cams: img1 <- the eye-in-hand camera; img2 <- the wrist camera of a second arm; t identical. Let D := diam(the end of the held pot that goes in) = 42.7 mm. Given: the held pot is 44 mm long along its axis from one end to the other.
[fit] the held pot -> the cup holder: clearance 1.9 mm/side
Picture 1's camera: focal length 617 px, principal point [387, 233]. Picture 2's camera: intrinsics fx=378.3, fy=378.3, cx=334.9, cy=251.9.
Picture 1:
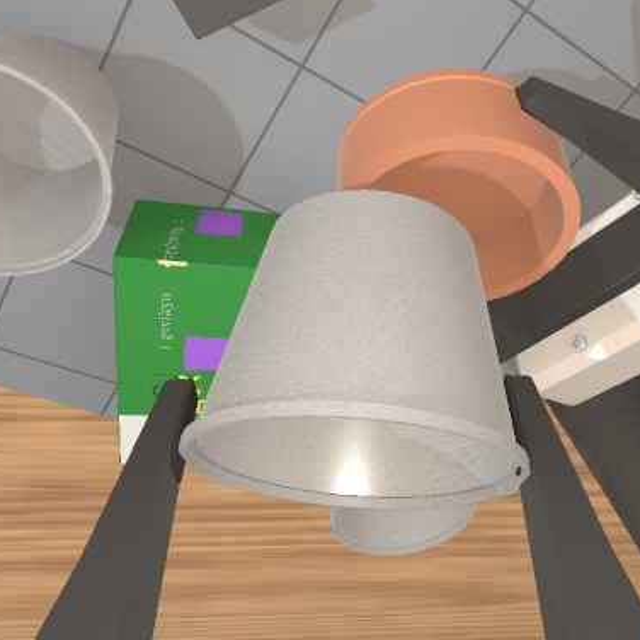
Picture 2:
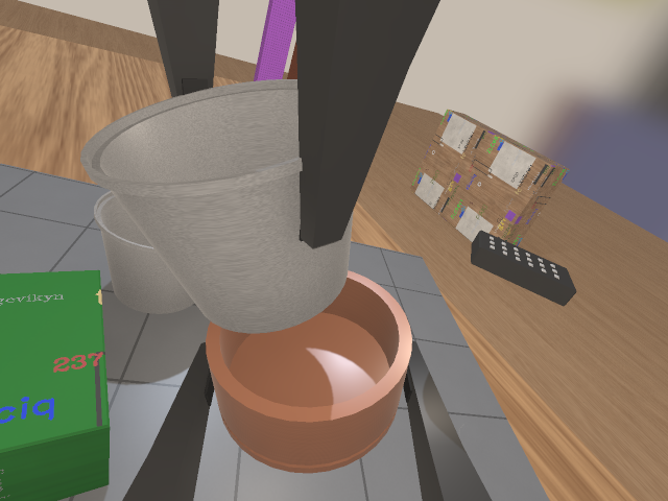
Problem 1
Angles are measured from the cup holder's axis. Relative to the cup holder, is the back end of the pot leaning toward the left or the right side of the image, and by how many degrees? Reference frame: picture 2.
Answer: Toward the left side, 9 degrees

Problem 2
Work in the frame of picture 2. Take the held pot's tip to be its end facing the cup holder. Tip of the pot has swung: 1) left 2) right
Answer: 2

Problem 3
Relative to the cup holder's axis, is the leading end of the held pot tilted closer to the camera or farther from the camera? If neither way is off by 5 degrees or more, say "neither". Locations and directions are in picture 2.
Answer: neither

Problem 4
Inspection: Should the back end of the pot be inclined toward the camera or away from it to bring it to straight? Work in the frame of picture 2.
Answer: The back end should be inclined 2° away from the camera.

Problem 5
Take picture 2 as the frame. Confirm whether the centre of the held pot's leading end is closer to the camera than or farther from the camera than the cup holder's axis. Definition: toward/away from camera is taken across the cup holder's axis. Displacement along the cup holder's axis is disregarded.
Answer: farther

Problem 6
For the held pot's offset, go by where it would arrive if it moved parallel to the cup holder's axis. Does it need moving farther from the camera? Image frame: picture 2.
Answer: No.
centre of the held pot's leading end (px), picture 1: [372, 254]
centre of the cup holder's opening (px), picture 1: [455, 232]
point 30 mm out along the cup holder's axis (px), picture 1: [468, 352]
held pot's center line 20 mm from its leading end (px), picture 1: [365, 341]
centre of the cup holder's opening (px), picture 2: [310, 326]
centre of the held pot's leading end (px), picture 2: [272, 273]
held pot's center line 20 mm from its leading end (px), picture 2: [256, 214]
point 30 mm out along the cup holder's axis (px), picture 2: [312, 230]
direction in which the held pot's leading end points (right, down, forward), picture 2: [0.10, 0.78, 0.62]
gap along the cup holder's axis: 6.1 mm
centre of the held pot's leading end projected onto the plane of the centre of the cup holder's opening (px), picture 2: [273, 290]
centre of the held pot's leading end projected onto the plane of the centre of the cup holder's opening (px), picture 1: [372, 232]

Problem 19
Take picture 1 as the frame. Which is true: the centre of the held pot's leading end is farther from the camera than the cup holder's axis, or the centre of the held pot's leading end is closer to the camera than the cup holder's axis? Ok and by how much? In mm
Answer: 1.4 mm closer

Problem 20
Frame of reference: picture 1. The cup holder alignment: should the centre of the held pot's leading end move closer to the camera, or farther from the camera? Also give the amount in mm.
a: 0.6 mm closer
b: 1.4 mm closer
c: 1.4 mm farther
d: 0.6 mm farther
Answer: c
